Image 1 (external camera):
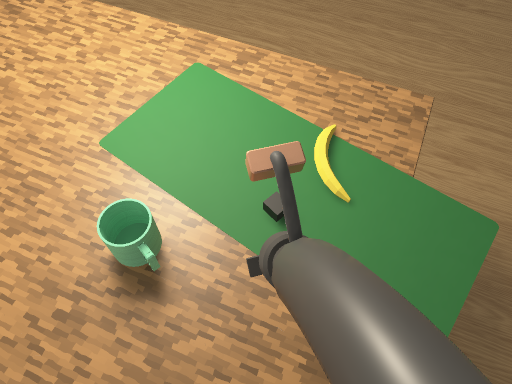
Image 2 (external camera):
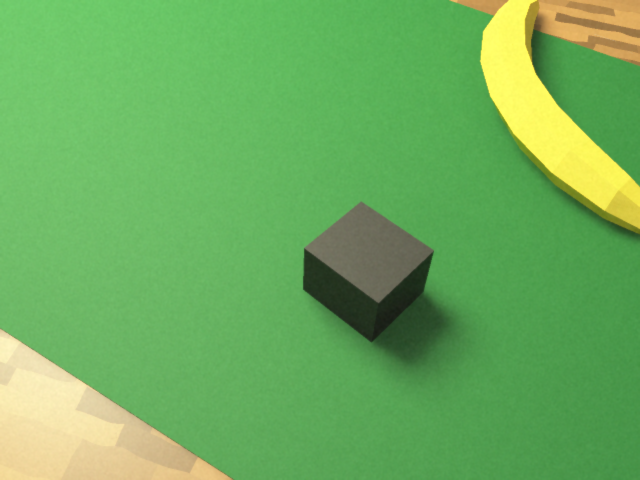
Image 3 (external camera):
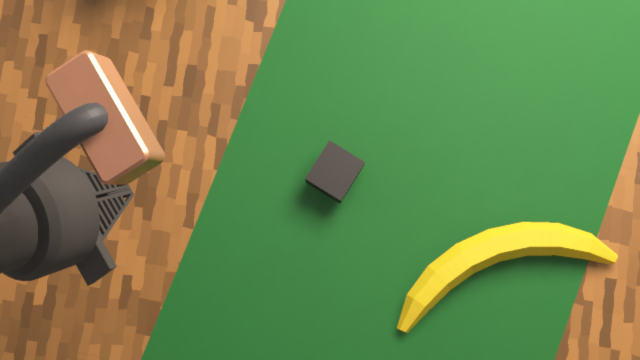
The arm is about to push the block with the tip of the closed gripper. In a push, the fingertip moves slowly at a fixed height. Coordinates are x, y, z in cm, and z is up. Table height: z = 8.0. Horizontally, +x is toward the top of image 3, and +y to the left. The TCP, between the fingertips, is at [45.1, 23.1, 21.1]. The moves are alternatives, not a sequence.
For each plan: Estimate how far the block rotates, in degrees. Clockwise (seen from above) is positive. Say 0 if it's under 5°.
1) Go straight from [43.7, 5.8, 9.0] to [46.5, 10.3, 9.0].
56
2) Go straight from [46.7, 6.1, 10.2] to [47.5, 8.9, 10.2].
0
